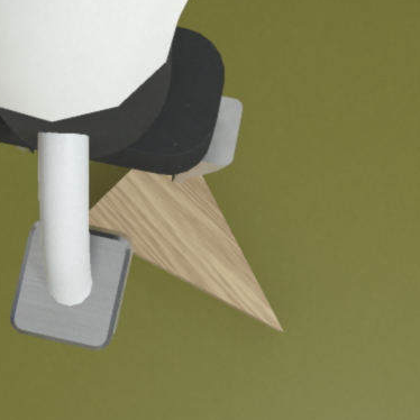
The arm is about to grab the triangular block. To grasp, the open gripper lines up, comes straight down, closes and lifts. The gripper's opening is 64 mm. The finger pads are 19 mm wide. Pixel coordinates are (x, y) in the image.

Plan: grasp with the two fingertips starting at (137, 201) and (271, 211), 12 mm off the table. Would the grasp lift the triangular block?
No
